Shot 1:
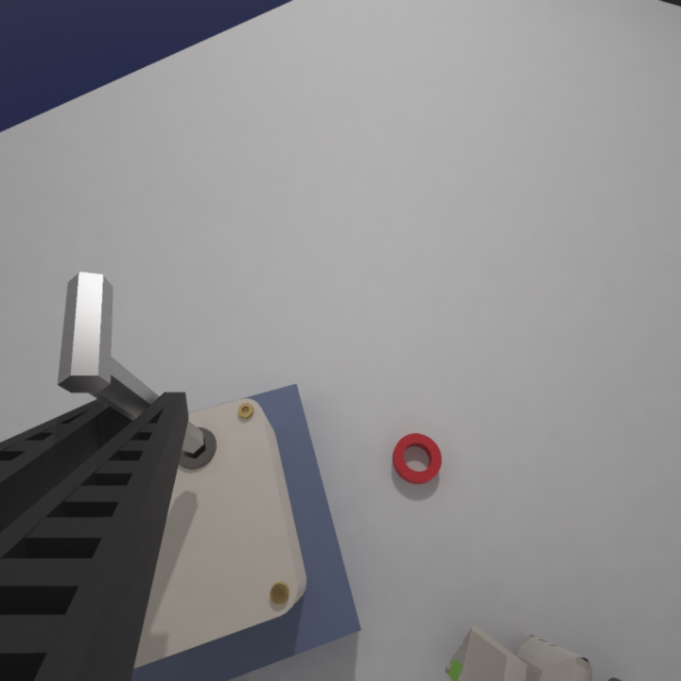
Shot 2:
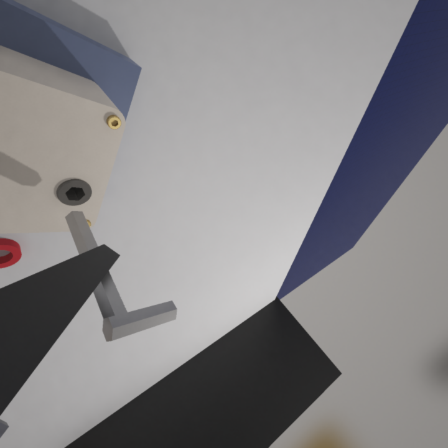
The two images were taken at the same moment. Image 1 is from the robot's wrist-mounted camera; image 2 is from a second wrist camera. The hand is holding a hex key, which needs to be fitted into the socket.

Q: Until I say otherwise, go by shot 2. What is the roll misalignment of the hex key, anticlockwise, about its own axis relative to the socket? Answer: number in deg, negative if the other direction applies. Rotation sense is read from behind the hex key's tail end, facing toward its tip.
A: -1
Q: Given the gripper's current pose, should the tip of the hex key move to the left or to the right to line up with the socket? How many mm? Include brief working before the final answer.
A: Tip at (75, 216), socket at (75, 194)
Gap along the axis ≈ 12.7 mm
Pushed straight in, it lands at (68, 199)
Its miss has a component of 8.8 px to the left
Scale that way ≈ 2.43 px/mm
Offset = 8.8 / 2.43 = 3.6 mm
Final answer: 3.6 mm right
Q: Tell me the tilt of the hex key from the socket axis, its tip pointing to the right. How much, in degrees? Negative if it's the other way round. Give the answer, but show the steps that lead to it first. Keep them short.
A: Tip at (75, 216)
50 mm back along its center line: (113, 308)
If it were straight, that would be at (112, 309)
The difference has a component of 0.9 px to the right
At about 3.37 px/mm, that's 0.9 / 3.37 = 0.3 mm
Its tail end leans asin(0.3 / 50) = 0° that way
Final answer: 0
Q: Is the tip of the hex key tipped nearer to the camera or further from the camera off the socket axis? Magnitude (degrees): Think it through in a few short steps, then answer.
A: If it were straight, the hex key would be seen about 42° from end-on
It's seen about 41° from end-on
Its tail end leans 42 - 41 = 1° nearer to the camera, so its tip points further from the camera
Final answer: 1 degree further
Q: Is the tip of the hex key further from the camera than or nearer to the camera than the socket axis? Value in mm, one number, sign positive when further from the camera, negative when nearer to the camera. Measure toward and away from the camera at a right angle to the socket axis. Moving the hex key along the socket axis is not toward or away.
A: 2.0
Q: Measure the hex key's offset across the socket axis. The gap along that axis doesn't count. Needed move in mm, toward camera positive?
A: 2.0 mm
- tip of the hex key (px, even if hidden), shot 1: (192, 441)
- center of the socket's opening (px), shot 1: (194, 447)
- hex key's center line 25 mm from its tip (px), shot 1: (158, 417)
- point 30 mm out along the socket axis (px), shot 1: (158, 421)
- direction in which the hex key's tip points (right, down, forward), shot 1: [0.01, 0.49, 0.87]
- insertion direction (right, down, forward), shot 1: [0.00, 0.49, 0.87]
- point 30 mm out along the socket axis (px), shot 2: (94, 237)
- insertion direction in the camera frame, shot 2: [-0.56, -0.65, 0.52]
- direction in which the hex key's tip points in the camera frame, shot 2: [-0.57, -0.64, 0.52]
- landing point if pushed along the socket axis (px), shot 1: (205, 450)
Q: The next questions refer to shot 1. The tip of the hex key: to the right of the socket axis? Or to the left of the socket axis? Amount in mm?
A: 4.0 mm right
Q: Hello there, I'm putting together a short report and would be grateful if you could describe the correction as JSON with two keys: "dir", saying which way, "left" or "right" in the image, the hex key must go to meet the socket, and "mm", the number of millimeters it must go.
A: {"dir": "left", "mm": 4.0}
